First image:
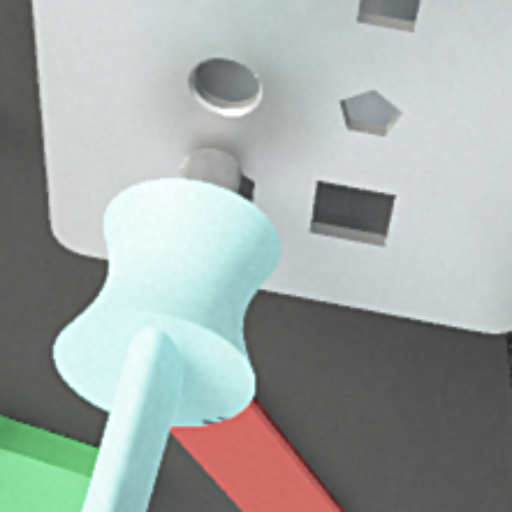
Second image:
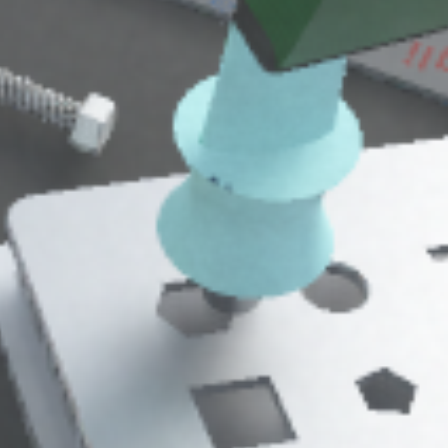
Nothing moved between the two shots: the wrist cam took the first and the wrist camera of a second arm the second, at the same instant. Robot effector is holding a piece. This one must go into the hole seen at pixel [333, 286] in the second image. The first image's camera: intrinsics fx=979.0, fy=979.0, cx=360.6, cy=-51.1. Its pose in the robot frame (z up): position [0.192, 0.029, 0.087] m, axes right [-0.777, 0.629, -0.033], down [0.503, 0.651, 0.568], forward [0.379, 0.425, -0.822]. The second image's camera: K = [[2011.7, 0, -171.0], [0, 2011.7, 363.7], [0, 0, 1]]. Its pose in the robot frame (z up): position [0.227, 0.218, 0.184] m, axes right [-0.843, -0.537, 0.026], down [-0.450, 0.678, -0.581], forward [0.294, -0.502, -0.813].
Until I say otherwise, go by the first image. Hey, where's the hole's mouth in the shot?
(225, 87)
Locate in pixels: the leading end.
(213, 168)
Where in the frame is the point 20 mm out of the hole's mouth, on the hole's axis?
(168, 240)
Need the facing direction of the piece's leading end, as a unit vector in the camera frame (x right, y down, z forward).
[0.10, -0.58, 0.81]
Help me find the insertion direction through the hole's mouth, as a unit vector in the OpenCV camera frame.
[0.13, -0.55, 0.82]
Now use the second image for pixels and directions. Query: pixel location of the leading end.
(231, 292)
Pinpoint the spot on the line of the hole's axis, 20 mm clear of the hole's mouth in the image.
(372, 151)
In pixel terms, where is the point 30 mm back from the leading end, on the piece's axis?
(277, 90)
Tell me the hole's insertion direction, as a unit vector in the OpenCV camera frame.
[-0.01, 0.66, 0.75]
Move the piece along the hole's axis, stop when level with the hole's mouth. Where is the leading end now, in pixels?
(230, 297)
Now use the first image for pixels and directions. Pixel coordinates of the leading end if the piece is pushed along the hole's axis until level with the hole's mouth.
(214, 163)
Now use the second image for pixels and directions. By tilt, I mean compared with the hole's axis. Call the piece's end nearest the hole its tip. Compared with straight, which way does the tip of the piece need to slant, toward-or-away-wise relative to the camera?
Toward the camera
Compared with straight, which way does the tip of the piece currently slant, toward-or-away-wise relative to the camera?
Away from the camera
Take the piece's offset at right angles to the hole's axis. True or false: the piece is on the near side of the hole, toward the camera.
True
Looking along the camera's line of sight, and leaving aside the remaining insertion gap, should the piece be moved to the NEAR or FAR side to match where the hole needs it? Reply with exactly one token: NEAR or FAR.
FAR
